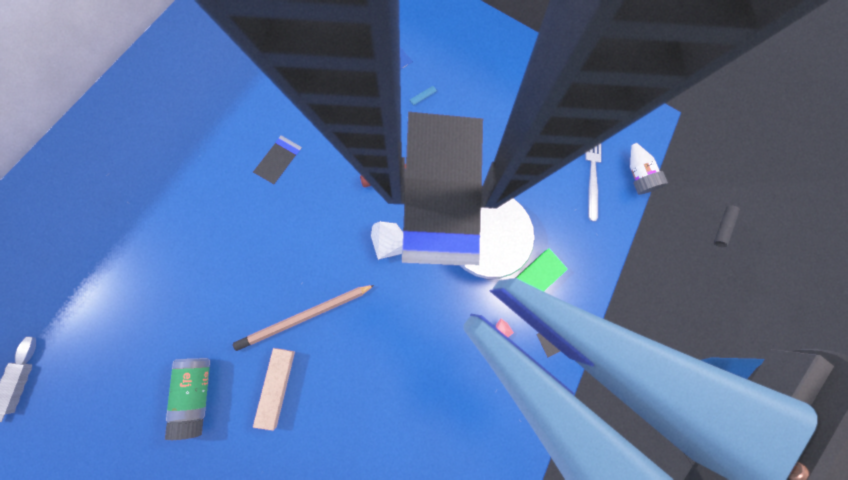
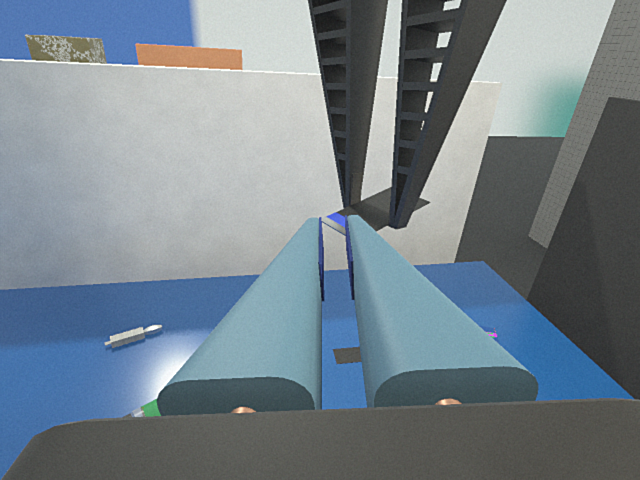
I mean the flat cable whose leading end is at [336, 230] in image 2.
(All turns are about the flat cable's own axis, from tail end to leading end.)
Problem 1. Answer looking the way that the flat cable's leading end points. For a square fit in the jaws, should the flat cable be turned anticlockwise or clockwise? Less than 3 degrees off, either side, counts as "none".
Clockwise
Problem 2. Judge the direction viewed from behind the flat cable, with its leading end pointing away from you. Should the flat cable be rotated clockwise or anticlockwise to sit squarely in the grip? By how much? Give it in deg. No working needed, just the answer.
Clockwise, 6 degrees
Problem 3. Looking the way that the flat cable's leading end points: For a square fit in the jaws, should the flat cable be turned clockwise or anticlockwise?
Clockwise
